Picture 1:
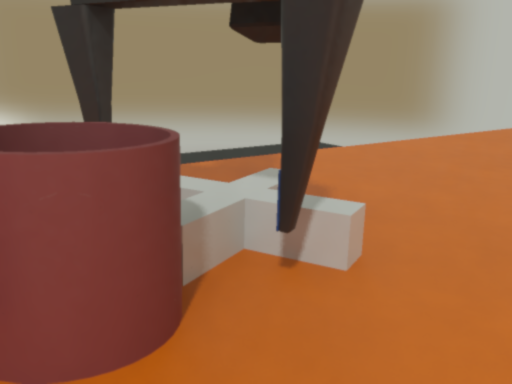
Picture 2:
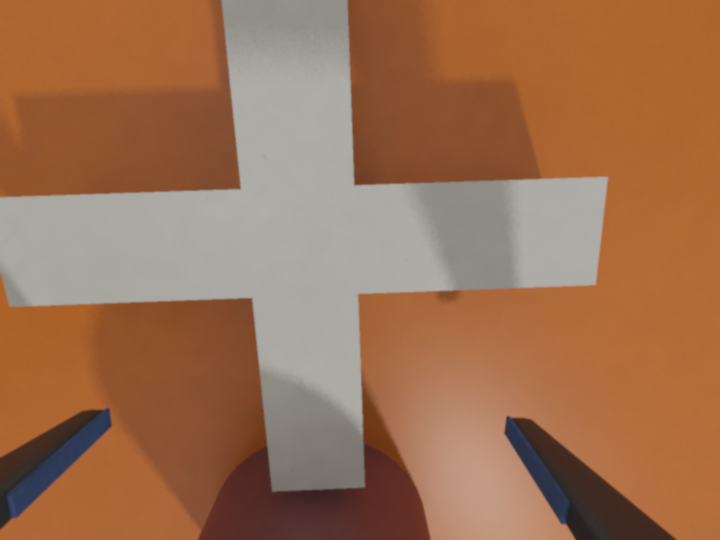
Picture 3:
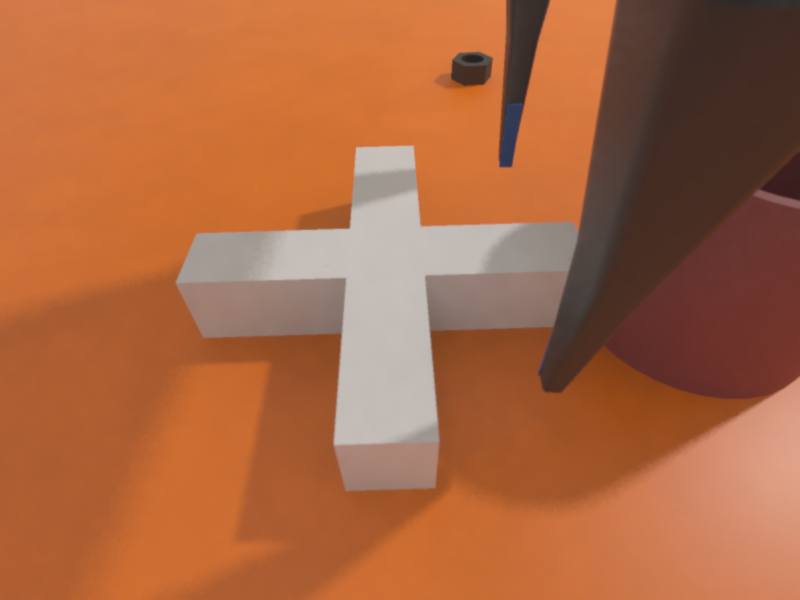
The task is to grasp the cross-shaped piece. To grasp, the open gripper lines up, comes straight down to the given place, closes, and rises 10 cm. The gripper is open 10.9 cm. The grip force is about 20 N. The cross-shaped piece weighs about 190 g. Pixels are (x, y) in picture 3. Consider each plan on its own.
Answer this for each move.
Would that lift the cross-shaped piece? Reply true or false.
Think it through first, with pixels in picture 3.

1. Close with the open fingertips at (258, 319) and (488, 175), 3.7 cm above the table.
Way in: clear.
Between the pads: nothing. They close 0.7 cm short of it.
Answer: false

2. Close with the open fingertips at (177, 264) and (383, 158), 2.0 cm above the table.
Way in: clear.
The fingers overlap it by 1.0 cm from their tips.
They only catch its edge, so the first finger pushes it aside.
Answer: false

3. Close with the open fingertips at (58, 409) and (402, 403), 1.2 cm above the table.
Way in: a finger hits the cross-shaped piece at (404, 378).
Answer: false
